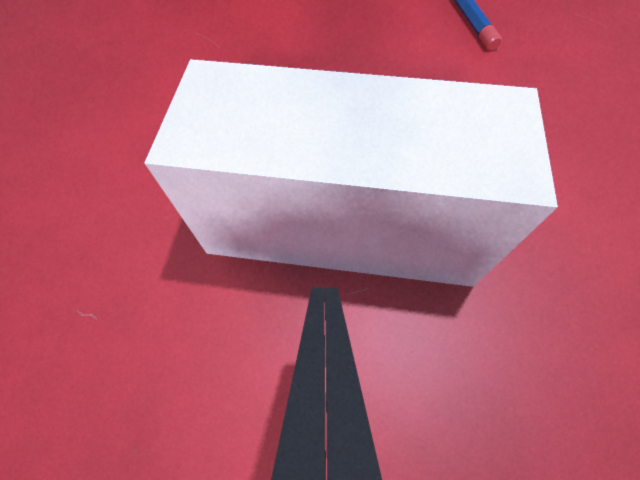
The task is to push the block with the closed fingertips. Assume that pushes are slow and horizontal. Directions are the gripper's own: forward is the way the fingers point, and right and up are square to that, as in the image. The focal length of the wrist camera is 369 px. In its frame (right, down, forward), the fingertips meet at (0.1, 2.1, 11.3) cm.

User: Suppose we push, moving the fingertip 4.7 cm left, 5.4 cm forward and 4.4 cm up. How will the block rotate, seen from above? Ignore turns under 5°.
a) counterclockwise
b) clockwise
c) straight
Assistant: b

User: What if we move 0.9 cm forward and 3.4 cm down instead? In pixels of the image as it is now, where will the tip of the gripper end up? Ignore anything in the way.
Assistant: (325, 373)
